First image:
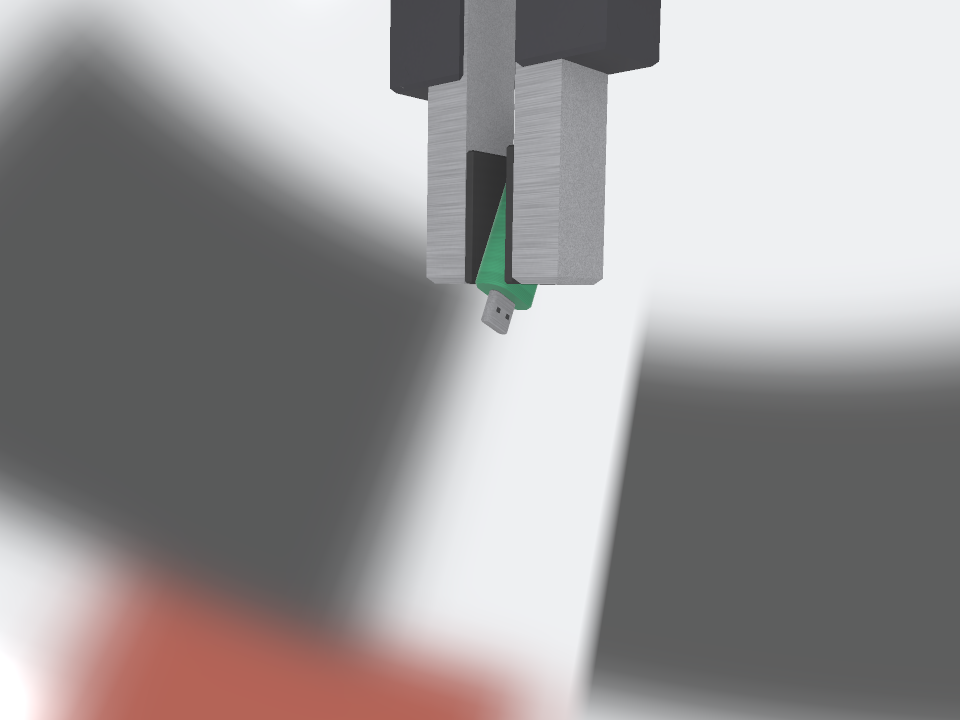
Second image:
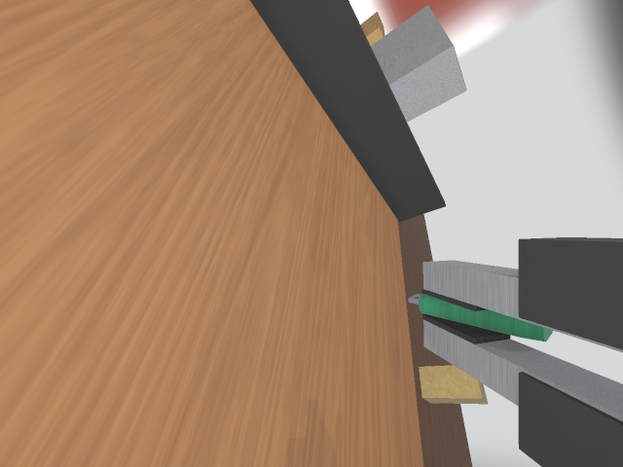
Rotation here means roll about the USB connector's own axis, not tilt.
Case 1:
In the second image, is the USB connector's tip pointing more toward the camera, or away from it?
away
